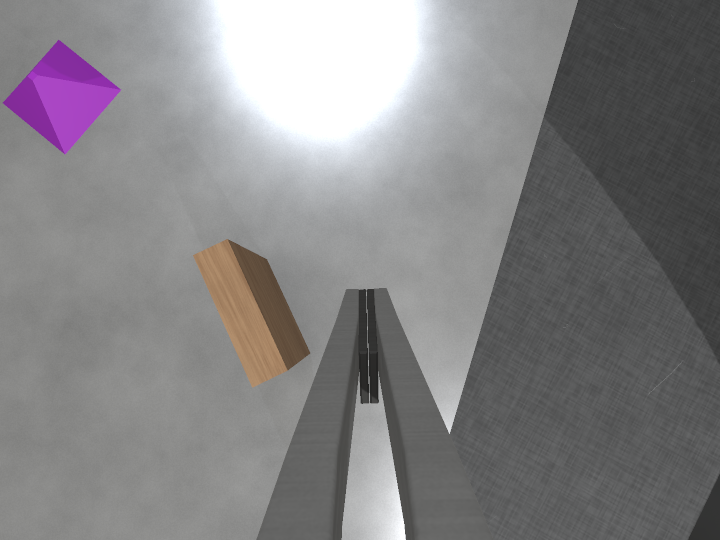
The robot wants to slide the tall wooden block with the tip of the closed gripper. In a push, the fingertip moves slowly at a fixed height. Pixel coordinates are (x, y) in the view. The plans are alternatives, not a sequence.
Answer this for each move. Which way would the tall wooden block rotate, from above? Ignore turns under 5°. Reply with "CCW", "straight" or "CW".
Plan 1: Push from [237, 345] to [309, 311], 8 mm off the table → CCW
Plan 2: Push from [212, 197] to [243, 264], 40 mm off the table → straight
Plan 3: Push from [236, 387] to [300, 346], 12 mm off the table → CCW
